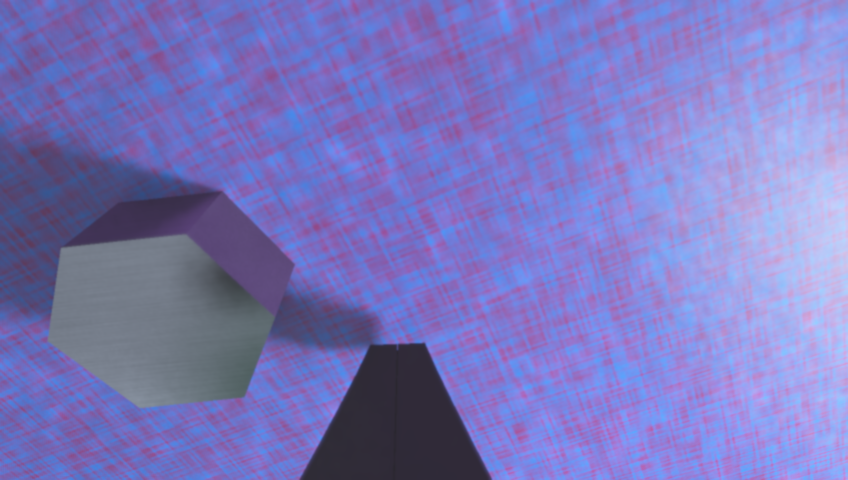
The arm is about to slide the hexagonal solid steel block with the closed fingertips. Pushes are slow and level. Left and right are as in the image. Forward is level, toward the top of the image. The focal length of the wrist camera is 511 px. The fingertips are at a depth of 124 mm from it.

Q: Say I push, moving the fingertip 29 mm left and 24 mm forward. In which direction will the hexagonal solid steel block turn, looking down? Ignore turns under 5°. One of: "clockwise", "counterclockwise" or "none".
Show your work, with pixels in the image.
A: The push goes from [398, 358] to [261, 277].
In the image, it goes mostly left.
The center of mass is at [181, 299]. Projected to the push's height, it's at [188, 289].
The push's line passes above the center of mass.
Pushing left, above the center of mass, turns it counterclockwise.
Answer: counterclockwise

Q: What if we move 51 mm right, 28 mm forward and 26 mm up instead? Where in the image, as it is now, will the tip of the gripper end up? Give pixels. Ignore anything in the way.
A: [683, 323]
